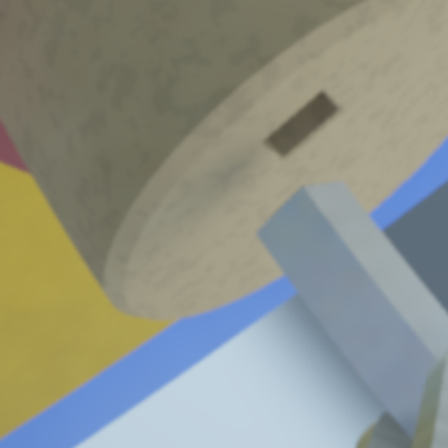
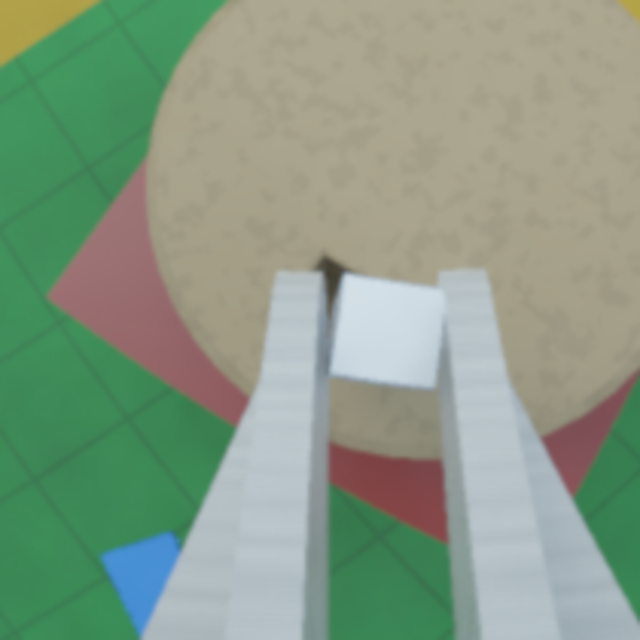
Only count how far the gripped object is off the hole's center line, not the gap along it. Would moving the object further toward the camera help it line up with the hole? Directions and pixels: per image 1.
No

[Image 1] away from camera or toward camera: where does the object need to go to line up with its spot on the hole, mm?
away from camera, 3.1 mm

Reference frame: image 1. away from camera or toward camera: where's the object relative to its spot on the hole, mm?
toward camera, 3.1 mm

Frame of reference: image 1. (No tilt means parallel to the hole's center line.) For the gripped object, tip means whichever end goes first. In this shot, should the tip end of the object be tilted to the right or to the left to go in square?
It should be tilted to the left.

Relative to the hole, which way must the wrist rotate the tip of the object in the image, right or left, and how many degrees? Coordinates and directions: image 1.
Left, 3 degrees

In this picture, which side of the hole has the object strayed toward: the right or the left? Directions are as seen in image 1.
It has strayed toward the left.

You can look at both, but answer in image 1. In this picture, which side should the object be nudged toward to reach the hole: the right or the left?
It should be nudged toward the right.

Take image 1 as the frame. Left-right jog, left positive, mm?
-6.9 mm
